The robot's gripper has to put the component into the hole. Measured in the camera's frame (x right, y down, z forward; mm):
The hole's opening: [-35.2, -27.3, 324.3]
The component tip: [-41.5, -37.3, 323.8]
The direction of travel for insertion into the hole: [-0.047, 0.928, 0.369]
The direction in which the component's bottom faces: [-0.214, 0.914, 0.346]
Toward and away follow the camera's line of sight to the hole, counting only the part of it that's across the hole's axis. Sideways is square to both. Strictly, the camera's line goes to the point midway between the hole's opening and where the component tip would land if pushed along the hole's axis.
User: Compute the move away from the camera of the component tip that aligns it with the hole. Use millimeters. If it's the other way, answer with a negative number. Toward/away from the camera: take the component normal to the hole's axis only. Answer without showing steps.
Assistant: -4
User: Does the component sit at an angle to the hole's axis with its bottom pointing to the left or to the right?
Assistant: Left
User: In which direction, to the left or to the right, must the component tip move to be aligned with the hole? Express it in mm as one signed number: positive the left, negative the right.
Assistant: -6
